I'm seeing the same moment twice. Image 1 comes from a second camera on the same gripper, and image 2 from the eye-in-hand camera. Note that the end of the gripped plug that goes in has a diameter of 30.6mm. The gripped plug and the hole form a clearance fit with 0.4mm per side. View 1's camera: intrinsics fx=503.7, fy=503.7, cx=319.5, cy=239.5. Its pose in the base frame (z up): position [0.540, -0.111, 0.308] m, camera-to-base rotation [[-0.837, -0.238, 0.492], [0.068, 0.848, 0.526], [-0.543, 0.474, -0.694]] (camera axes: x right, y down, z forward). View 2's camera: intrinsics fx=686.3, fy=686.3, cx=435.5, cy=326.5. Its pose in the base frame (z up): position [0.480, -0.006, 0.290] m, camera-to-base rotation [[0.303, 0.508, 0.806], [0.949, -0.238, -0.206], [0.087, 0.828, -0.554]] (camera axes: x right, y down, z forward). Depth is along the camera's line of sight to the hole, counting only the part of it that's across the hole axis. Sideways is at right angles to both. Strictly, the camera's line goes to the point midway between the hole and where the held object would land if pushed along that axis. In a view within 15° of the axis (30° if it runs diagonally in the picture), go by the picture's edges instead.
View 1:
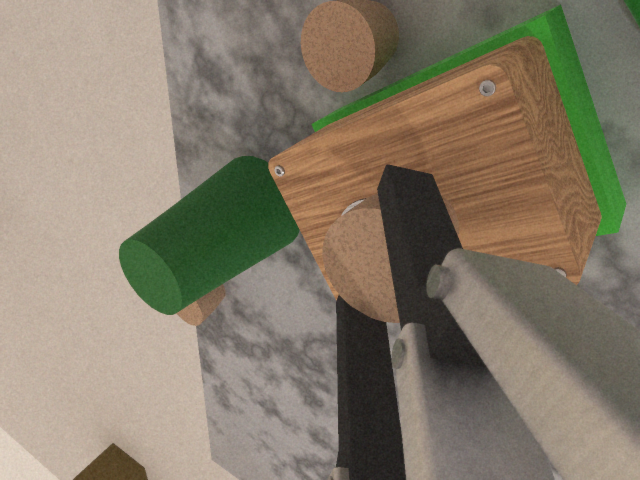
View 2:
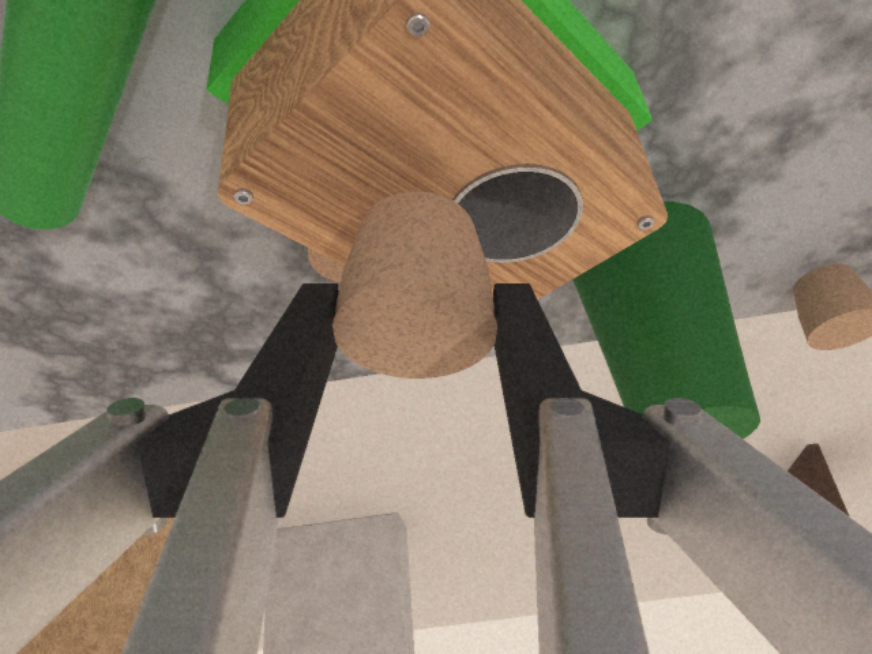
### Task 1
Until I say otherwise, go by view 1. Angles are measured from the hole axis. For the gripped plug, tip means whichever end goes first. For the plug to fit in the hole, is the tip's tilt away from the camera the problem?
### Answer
Yes
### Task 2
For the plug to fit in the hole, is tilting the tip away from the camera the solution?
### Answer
No
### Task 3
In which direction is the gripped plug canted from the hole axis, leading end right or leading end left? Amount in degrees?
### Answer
Left, 1°
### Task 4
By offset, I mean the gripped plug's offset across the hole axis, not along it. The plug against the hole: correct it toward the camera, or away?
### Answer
away
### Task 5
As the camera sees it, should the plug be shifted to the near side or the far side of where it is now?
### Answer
the far side
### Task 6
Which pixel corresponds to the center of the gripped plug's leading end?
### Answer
(415, 223)
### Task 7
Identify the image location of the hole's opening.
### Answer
(379, 243)
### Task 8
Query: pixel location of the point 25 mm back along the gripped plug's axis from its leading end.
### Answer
(382, 264)
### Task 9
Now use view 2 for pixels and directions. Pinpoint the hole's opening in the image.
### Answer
(514, 218)
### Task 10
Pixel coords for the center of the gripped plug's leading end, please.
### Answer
(417, 234)
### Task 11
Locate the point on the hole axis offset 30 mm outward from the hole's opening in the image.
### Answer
(534, 318)
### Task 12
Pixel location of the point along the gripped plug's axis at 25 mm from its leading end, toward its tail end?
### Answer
(415, 325)
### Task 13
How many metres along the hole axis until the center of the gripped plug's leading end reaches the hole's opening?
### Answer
0.0137 m
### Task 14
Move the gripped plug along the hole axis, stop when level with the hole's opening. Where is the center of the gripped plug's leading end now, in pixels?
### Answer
(413, 190)
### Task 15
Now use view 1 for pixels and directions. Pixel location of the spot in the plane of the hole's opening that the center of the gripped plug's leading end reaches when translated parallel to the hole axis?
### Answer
(433, 203)
